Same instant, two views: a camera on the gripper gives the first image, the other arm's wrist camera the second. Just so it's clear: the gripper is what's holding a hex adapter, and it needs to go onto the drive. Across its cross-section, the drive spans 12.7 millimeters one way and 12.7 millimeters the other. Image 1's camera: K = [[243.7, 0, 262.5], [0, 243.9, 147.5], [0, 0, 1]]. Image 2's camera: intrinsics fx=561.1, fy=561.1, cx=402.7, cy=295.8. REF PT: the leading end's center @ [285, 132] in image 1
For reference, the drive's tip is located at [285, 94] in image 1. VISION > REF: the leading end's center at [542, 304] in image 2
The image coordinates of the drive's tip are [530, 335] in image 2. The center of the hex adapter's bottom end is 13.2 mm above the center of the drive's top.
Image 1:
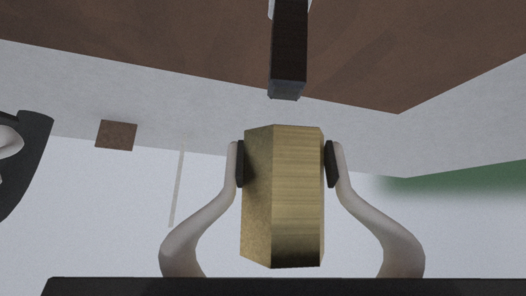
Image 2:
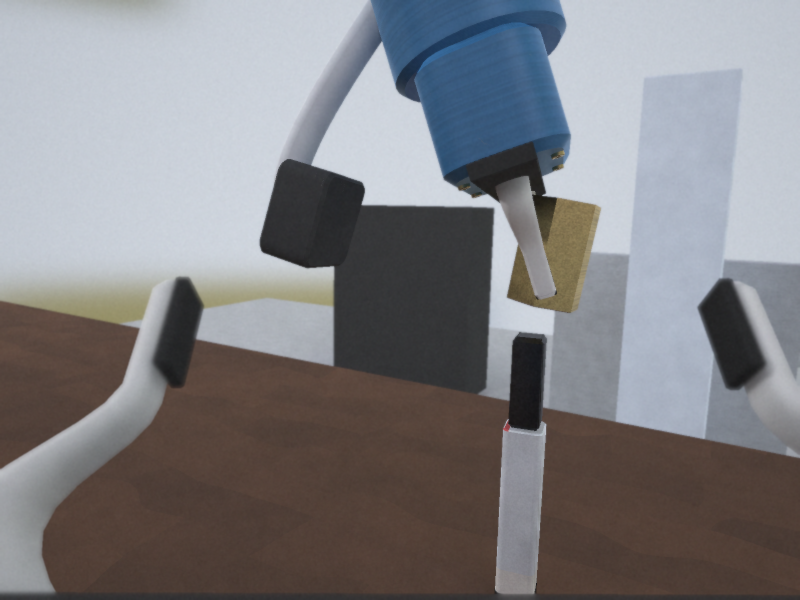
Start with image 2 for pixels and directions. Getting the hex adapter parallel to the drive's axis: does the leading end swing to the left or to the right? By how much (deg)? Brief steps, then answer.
Leading end at [542, 304]
30 mm back along its center line: [558, 231]
If it were straight, that would be at [546, 230]
The difference has a component of 12.0 px to the right
At about 2.58 px/mm, that's 12.0 / 2.58 = 4.7 mm
Its tail end leans asin(4.7 / 30) = 9° that way, so its leading end points to the left
Final answer: Right, 9°
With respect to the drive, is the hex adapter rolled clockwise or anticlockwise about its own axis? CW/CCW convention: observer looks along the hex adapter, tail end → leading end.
Clockwise
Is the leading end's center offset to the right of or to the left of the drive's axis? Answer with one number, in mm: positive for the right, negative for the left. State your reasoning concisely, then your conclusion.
Leading end at [542, 304], drive at [530, 335]
Gap along the axis ≈ 13.2 mm
Pushed straight on, it lands at [540, 335]
Its miss has a component of 10.0 px to the right
Scale that way ≈ 2.49 px/mm
Offset = 10.0 / 2.49 = 4.0 mm
Final answer: 4.0
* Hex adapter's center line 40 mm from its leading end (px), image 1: [283, 247]
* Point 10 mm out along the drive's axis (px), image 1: [284, 120]
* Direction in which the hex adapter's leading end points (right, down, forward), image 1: [0.03, -0.99, 0.12]
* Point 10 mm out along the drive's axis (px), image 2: [531, 311]
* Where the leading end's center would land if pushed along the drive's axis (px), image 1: [286, 99]
